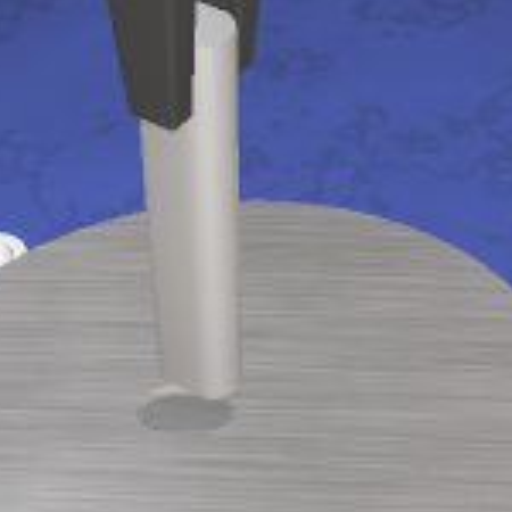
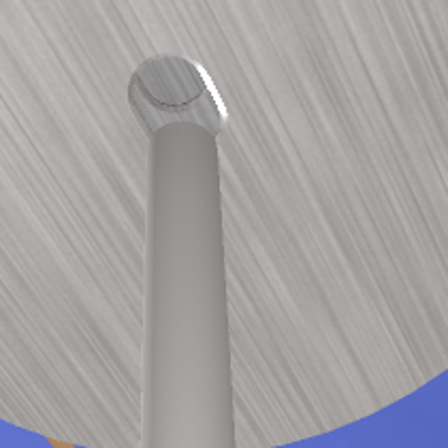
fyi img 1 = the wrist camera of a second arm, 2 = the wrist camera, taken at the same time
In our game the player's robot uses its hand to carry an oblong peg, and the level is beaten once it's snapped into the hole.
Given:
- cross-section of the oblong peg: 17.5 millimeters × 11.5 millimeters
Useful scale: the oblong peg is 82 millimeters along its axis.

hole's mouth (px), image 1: [186, 408]
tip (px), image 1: [200, 370]
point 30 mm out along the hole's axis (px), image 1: [171, 289]
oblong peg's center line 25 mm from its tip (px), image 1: [195, 278]
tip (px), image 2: [182, 168]
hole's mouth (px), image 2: [178, 108]
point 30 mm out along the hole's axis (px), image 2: [195, 185]
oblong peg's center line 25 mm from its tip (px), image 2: [184, 258]
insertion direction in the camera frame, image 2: [-0.11, -0.57, 0.82]
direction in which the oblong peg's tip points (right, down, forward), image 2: [-0.03, -0.67, 0.74]
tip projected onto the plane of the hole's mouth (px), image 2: [176, 137]
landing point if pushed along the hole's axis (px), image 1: [206, 418]

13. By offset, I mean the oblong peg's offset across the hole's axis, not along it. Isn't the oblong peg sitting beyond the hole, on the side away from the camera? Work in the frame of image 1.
No

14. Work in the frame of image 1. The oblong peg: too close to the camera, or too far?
Too close

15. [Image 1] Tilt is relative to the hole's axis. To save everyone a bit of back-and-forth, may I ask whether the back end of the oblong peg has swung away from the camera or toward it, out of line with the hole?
Toward

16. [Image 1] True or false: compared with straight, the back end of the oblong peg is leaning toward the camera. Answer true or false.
true

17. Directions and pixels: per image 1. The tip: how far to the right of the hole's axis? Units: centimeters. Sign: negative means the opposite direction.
0.4

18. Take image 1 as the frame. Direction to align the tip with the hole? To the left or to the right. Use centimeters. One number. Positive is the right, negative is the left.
-0.4

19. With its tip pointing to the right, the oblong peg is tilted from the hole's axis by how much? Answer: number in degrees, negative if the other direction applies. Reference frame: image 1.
-2.3

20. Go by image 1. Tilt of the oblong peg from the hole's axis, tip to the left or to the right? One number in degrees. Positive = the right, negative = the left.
-2.3

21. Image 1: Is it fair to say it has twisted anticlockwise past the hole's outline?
No

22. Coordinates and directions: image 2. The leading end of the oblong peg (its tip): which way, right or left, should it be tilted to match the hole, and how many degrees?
Left, 5.8°

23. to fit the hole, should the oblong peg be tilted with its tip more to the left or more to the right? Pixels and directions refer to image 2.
left
